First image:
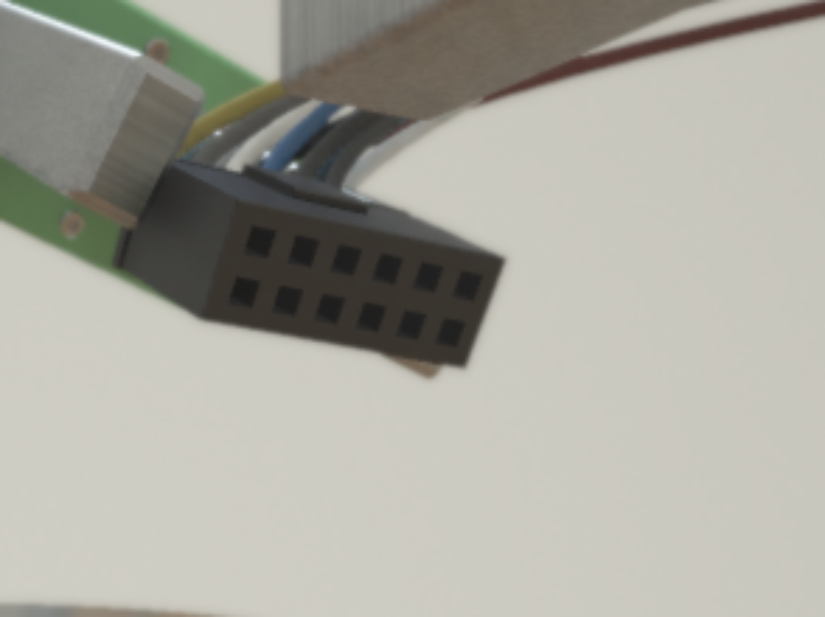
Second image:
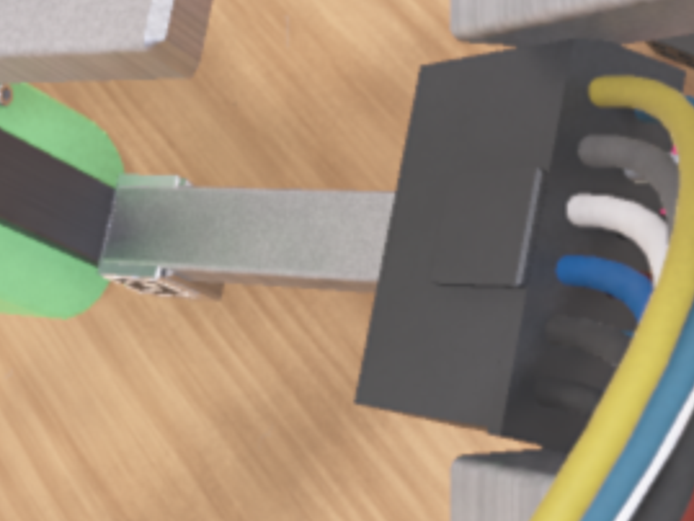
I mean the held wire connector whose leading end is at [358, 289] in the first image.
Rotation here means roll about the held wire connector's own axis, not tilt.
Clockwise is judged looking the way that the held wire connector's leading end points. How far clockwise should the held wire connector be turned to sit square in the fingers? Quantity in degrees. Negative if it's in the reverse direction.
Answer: -13
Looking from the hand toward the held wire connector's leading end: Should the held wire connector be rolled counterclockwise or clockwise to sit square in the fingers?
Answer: Counterclockwise
